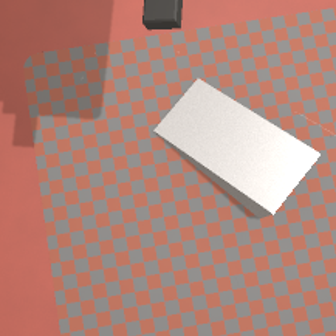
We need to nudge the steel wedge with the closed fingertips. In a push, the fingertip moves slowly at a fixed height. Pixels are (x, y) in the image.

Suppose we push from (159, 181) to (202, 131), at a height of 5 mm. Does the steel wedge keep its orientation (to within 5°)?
No
